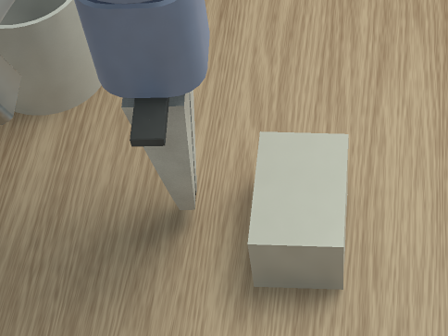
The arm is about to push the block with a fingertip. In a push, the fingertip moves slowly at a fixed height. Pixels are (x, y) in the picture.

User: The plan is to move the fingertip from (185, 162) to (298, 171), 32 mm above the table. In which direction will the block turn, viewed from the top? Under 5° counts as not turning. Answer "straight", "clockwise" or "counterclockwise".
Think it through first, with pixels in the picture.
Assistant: In the picture, it goes mostly right.
The center of mass is at (301, 210). Projected to the push's height, it's at (300, 202).
The push's line passes above the center of mass.
Pushing right, above the center of mass, turns it clockwise.
Answer: clockwise
